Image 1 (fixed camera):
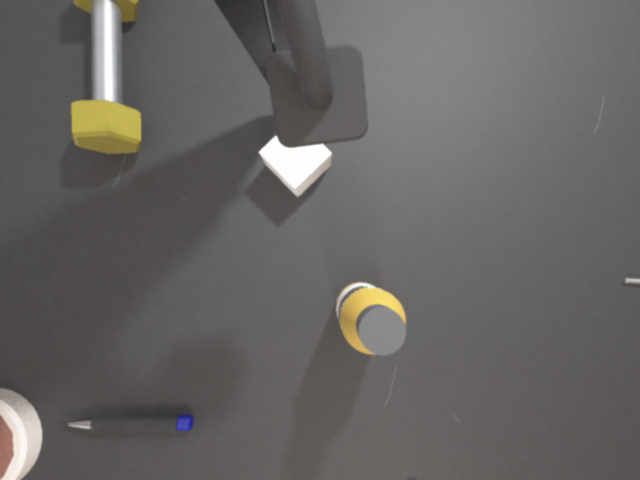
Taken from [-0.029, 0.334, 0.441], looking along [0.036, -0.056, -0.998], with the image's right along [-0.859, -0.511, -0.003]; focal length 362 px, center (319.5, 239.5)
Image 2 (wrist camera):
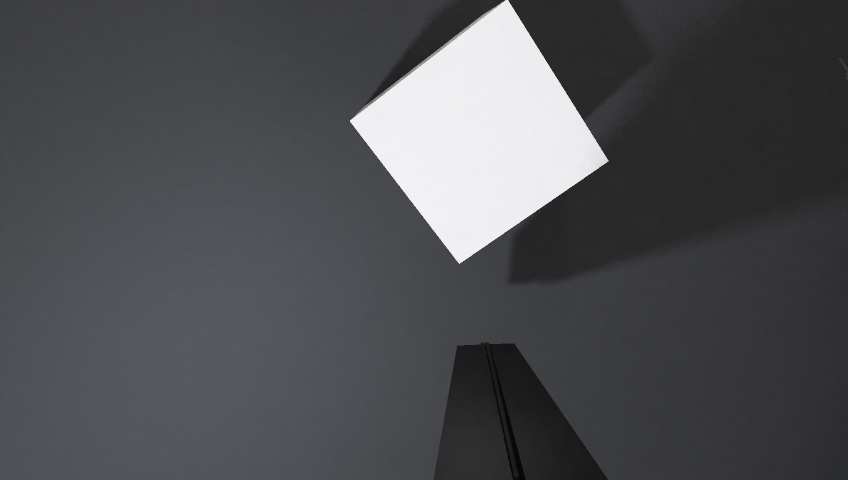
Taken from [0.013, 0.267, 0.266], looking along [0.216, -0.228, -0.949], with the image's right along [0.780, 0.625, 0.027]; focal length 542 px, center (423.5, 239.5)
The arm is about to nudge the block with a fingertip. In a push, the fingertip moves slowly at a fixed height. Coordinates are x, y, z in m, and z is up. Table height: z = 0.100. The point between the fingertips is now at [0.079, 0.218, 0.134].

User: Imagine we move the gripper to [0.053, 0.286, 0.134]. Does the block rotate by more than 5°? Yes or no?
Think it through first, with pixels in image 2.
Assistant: The push goes from [484, 361] to [584, 106].
In image 2, it goes mostly up.
The center of mass is at [472, 131]. Projected to the push's height, it's at [478, 138].
The push's line passes right of the center of mass.
Pushing up, right of the center of mass, turns it counterclockwise.
Answer: Yes

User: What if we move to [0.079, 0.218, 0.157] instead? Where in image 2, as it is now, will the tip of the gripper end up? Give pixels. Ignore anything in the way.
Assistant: [497, 413]

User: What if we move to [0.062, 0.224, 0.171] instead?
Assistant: [464, 390]

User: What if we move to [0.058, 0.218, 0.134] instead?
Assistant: [426, 320]

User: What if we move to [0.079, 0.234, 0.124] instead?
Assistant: [515, 305]

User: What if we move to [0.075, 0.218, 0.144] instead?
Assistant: [478, 374]
